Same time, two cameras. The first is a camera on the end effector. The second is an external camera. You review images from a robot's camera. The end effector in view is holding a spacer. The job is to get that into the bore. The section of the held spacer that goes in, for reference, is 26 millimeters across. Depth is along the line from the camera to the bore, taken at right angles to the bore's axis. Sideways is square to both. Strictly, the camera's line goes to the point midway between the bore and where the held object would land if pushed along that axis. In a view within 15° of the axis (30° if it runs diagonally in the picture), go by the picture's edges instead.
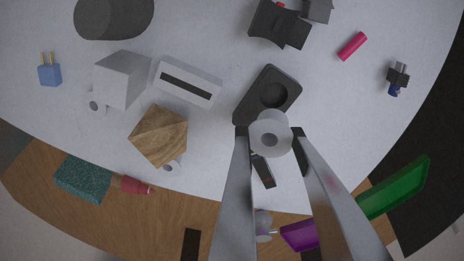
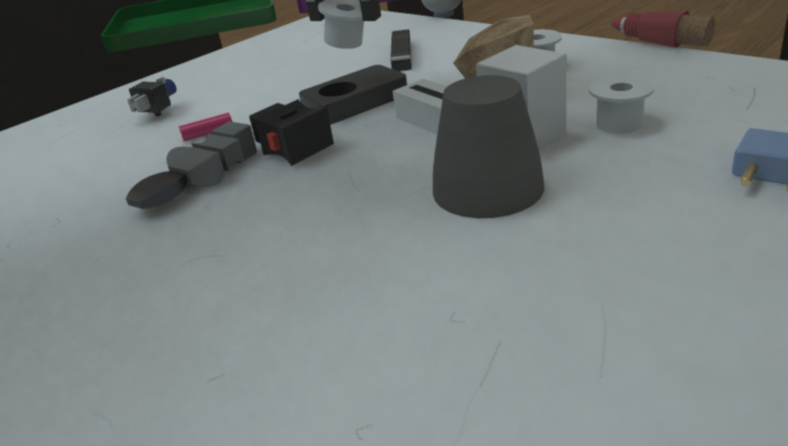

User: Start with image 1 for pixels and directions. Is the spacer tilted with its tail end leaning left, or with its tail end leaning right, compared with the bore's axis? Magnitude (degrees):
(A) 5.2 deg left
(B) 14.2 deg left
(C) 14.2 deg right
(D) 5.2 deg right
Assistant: B

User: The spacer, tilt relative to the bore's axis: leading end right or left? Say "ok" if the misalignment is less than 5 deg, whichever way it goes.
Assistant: right

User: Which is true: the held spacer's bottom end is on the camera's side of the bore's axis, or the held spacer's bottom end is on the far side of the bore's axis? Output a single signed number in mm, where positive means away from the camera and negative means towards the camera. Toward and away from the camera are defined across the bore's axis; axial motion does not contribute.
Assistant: 6.9
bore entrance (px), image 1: [273, 95]
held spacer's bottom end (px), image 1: [272, 122]
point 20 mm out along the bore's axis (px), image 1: [277, 105]
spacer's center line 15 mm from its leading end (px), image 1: [270, 133]
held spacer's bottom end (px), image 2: [343, 41]
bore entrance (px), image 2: [337, 89]
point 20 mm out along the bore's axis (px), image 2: [332, 61]
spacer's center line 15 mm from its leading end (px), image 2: [344, 19]
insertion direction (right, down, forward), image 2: [0.13, 0.84, 0.53]
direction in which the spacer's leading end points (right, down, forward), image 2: [-0.11, 0.79, 0.60]
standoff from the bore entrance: 30.7 mm
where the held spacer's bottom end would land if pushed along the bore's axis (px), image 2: [350, 84]
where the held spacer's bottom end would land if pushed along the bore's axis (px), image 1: [267, 104]

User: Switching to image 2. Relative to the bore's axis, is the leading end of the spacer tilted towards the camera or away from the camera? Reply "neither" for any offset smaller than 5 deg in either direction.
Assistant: away

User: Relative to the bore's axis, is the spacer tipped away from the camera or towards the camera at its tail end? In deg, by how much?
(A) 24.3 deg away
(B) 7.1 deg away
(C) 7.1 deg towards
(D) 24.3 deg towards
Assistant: C
